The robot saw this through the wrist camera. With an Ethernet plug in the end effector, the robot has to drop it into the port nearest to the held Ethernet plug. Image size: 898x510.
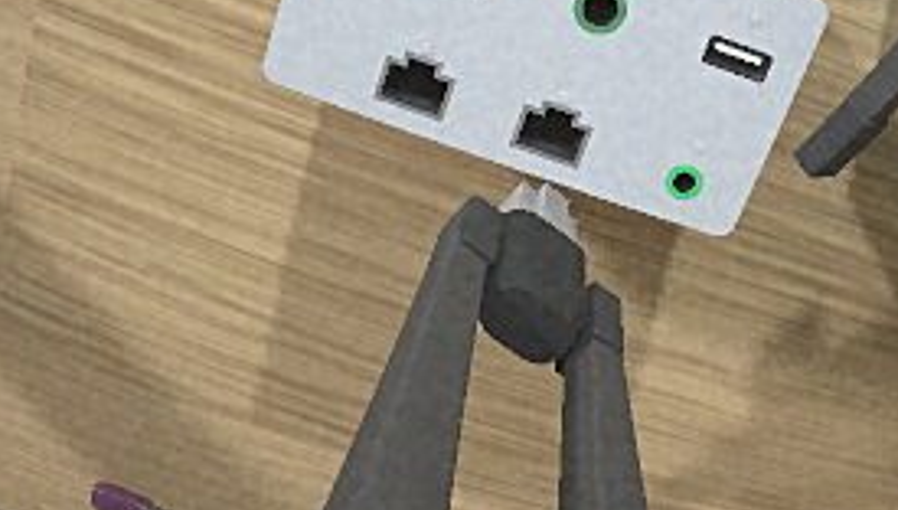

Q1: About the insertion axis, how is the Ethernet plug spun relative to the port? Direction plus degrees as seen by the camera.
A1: CW 19.2°
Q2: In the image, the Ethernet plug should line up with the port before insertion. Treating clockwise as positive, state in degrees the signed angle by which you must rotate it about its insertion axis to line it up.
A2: -19.2°
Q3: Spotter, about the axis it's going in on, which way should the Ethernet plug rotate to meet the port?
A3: Counterclockwise
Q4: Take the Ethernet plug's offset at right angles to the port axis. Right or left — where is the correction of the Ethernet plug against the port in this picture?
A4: Right
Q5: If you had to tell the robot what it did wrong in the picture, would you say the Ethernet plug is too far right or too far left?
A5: I'd say it's too far left.
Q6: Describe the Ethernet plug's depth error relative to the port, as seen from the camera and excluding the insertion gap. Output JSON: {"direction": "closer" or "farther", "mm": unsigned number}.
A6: {"direction": "farther", "mm": 3}
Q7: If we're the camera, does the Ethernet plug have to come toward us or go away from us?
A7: toward us
